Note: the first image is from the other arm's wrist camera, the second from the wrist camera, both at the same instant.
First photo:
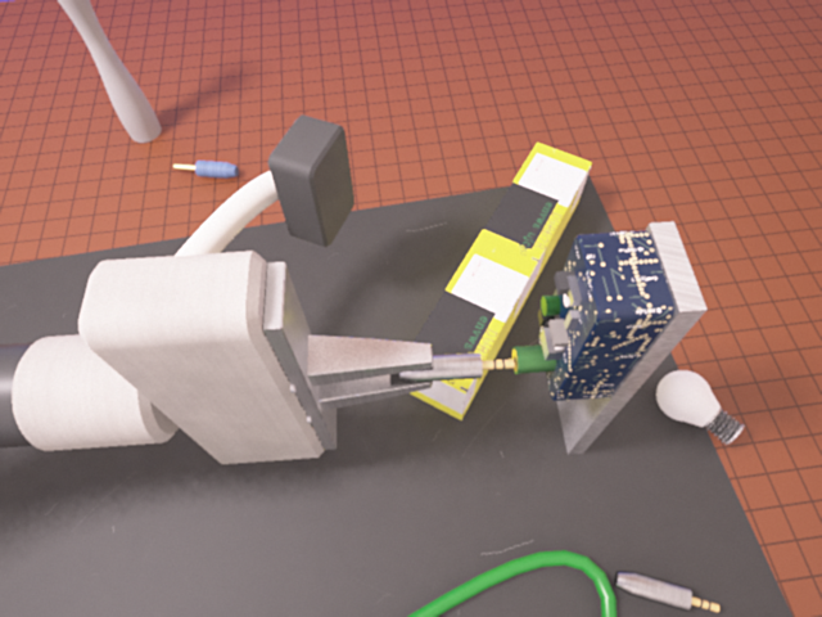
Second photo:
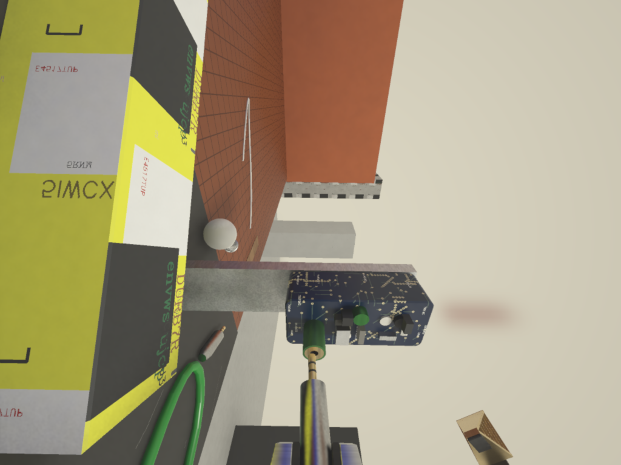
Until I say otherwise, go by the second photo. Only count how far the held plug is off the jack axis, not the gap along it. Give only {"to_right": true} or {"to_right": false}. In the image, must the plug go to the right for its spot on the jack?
{"to_right": true}
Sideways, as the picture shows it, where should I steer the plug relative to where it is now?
Further right
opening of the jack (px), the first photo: (515, 360)
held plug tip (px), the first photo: (514, 363)
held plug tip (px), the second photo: (311, 354)
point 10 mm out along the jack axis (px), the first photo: (490, 362)
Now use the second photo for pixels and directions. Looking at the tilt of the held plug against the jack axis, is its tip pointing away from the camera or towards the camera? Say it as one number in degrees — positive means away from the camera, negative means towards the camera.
0
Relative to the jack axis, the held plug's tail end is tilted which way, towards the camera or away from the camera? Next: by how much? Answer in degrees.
0°
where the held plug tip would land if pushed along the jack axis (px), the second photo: (311, 354)
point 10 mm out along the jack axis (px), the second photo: (314, 375)
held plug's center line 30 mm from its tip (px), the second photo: (314, 435)
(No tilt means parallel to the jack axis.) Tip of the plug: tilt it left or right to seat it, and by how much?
Right by 2°
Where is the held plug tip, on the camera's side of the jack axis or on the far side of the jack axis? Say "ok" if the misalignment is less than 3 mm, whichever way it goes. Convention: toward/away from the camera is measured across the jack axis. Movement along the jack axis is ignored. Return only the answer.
ok
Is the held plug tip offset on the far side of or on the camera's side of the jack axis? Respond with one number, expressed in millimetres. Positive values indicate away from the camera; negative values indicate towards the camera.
+0.8
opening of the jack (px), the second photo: (314, 353)
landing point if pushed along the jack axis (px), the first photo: (515, 363)
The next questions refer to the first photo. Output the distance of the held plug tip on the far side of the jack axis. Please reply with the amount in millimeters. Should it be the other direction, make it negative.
+0.7
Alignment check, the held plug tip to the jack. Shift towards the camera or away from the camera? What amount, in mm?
towards, 0.7 mm
